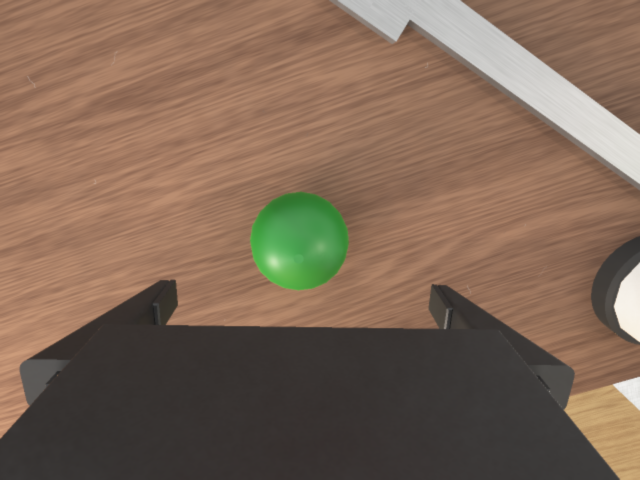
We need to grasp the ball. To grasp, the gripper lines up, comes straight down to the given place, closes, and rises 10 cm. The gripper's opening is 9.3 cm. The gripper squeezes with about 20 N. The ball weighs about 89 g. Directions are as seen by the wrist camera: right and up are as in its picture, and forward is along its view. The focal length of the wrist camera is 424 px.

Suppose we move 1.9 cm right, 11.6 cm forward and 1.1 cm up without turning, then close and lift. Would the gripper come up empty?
Yes.

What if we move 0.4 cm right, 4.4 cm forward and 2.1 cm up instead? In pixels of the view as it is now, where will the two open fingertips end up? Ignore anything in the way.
[217, 237] and [414, 241]

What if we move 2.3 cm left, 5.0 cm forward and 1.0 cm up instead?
[164, 258] and [356, 262]
